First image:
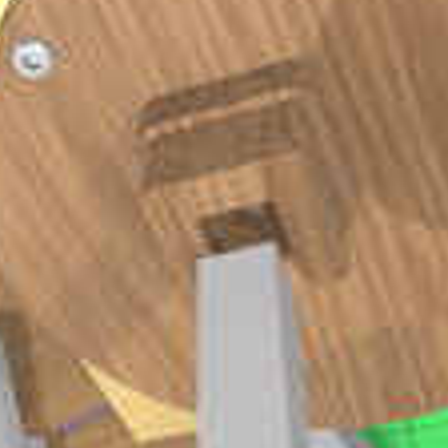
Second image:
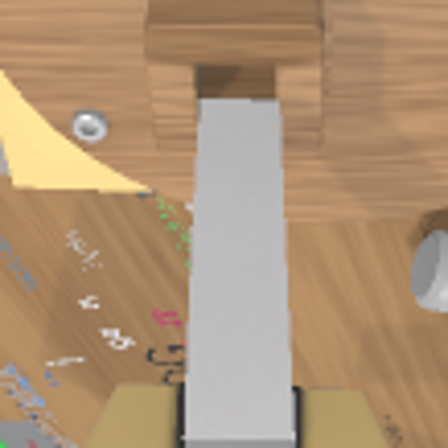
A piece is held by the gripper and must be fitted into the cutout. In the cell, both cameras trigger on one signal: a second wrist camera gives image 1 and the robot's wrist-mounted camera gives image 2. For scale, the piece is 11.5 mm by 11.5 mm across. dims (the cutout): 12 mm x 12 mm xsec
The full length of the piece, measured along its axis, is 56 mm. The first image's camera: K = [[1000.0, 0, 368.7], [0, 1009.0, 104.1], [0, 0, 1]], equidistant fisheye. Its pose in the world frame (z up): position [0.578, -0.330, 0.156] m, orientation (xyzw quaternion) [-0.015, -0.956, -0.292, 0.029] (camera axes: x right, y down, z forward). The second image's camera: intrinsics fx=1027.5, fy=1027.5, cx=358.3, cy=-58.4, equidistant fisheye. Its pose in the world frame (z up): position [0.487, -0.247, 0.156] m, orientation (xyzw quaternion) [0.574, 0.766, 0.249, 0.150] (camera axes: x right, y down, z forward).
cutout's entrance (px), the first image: (247, 239)
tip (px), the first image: (248, 277)
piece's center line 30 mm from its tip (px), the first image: (256, 440)
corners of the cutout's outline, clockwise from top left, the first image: (196, 220), (271, 201), (296, 258), (224, 275)
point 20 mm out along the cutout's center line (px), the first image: (243, 335)
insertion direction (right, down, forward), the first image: [-0.06, -0.56, 0.83]
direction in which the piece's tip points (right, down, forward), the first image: [-0.12, -0.56, 0.82]
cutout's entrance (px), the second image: (235, 95)
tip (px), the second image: (239, 129)
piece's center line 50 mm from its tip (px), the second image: (239, 419)
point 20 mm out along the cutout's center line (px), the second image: (230, 192)
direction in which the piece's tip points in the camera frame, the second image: [-0.08, -0.51, 0.86]
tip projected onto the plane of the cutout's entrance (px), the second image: (240, 95)
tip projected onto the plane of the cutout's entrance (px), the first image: (249, 243)
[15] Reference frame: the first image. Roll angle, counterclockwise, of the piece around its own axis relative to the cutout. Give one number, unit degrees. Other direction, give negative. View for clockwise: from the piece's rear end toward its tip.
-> -3
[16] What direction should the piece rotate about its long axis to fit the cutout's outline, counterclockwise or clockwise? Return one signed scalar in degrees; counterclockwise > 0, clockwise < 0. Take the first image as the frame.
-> 3
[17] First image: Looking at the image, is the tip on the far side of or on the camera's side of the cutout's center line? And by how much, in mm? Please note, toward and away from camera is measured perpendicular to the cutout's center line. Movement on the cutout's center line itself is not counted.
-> far side, 0.7 mm
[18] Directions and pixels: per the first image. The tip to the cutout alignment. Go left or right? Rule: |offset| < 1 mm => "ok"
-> ok
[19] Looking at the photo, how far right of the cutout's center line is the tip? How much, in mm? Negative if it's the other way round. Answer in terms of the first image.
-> 0.4
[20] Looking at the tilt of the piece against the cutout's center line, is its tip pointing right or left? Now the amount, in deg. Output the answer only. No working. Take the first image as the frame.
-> left, 3°
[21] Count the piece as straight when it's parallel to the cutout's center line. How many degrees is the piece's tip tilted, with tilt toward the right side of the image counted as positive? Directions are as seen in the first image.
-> -3°
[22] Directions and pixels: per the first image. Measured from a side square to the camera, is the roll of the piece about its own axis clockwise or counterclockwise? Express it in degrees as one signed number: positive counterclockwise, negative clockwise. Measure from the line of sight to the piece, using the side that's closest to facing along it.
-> 16
